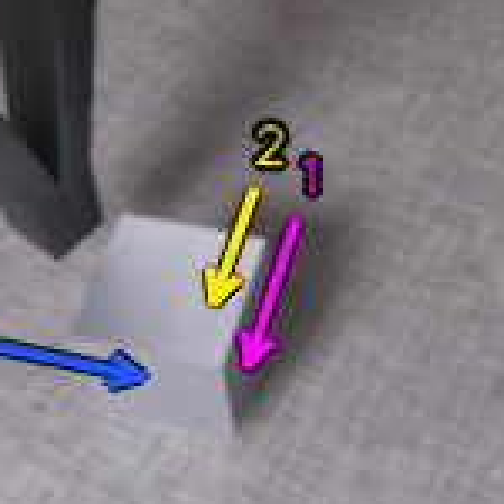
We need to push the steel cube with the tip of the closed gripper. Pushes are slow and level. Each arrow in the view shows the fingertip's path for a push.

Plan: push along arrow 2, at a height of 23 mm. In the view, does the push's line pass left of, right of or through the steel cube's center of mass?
Right of it

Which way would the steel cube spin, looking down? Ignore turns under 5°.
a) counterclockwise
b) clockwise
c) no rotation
b
